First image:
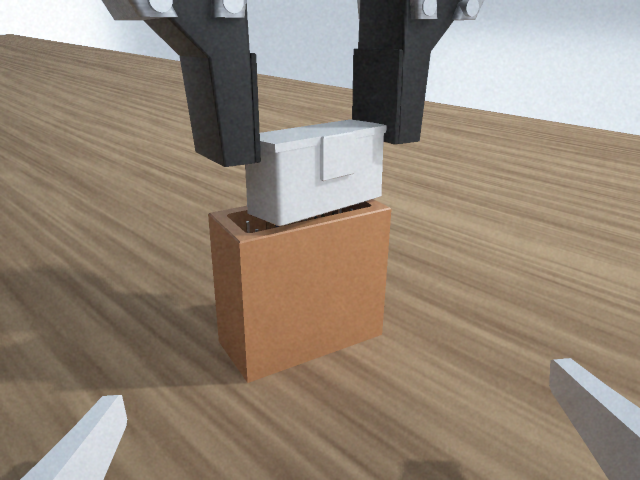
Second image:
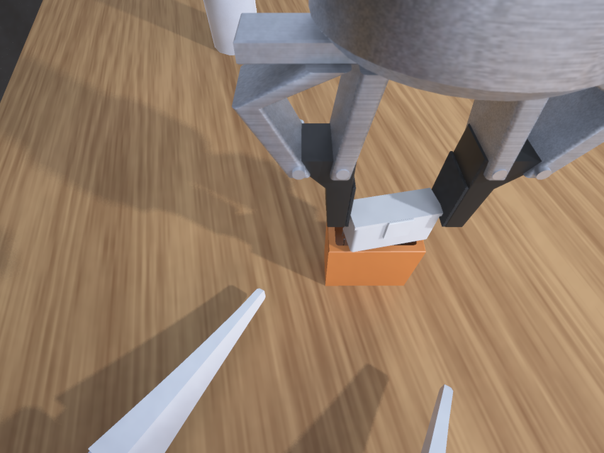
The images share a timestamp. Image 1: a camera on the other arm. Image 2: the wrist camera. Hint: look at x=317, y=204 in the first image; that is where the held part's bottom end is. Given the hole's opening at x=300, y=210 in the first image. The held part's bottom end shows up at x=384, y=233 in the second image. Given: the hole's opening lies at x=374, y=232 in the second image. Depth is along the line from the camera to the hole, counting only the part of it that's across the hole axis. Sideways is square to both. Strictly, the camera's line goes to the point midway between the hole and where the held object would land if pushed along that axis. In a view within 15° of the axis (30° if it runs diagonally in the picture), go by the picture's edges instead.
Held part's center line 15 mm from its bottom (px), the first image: x=317, y=151
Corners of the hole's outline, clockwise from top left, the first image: x=224, y=214, x=345, y=190, x=373, y=205, x=246, y=234
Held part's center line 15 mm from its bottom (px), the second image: x=391, y=214
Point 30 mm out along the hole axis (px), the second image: x=386, y=195
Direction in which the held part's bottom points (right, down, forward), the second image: [0.00, 0.59, 0.81]
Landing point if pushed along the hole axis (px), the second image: x=384, y=235
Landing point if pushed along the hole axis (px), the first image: x=317, y=209

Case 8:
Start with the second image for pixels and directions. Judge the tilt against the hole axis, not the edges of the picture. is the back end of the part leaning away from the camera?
yes

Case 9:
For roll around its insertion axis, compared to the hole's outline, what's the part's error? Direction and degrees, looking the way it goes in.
Counterclockwise 11.9°

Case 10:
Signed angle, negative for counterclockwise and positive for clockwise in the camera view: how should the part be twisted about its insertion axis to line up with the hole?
11.9°

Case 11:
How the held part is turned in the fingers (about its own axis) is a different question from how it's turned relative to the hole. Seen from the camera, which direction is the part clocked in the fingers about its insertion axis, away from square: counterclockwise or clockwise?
counterclockwise
